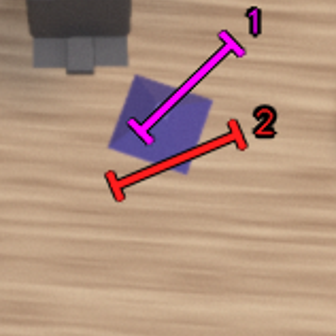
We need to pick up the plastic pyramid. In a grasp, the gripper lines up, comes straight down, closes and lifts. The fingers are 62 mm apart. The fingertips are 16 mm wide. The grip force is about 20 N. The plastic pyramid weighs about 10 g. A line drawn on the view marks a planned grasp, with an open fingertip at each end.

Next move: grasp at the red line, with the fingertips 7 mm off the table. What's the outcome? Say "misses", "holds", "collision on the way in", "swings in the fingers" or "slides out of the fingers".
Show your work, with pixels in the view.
Open fingertips: (115, 186) and (237, 134)
Way in: clear.
The fingers overlap it by 4 mm from their tips.
They meet a corner or a slope.
That's too steep for friction to hold.
Answer: slides out of the fingers
